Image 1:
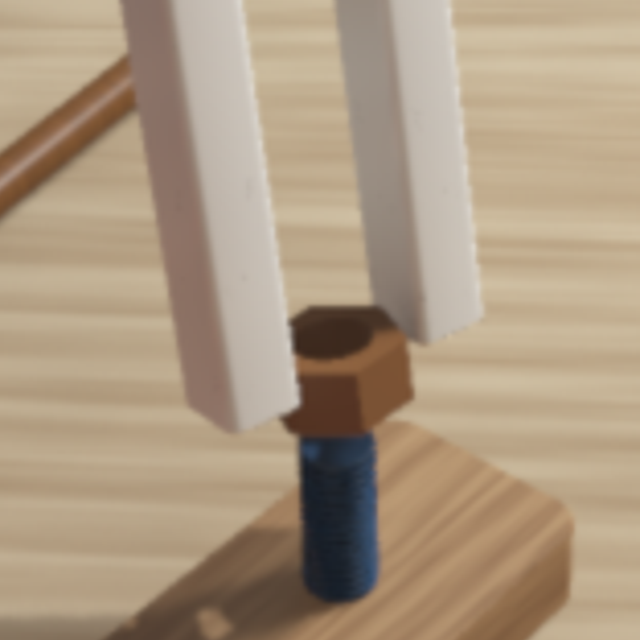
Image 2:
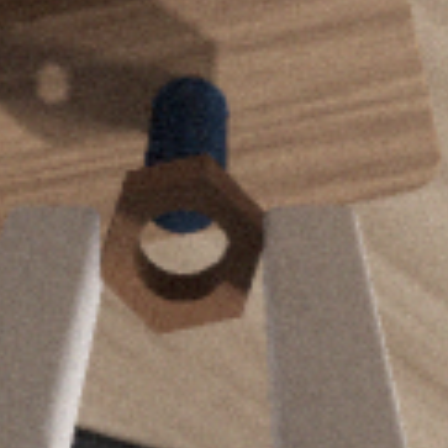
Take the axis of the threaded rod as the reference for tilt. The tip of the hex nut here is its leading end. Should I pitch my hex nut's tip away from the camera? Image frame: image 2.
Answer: No.
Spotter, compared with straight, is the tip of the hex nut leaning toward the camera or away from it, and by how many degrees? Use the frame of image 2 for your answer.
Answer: Away from the camera, 11°
